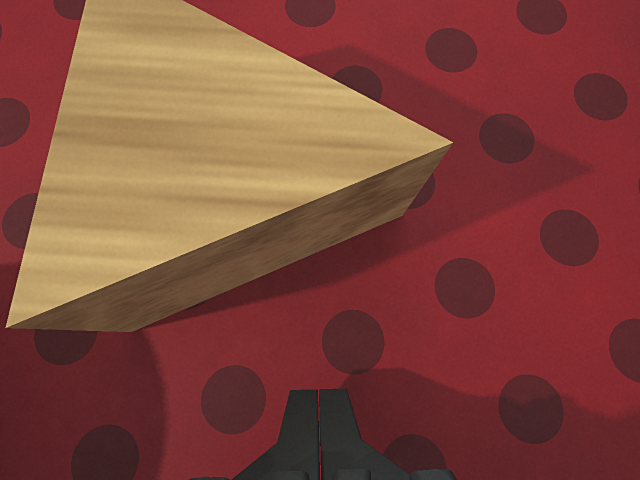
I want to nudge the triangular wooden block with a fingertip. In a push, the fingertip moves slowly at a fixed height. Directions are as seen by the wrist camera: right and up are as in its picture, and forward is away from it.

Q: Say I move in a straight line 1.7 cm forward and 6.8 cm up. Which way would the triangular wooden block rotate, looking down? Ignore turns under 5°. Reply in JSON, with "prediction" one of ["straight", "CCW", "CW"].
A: {"prediction": "CCW"}

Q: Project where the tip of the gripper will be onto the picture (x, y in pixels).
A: (318, 134)

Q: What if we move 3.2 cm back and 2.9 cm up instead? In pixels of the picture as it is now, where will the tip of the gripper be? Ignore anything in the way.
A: (318, 306)
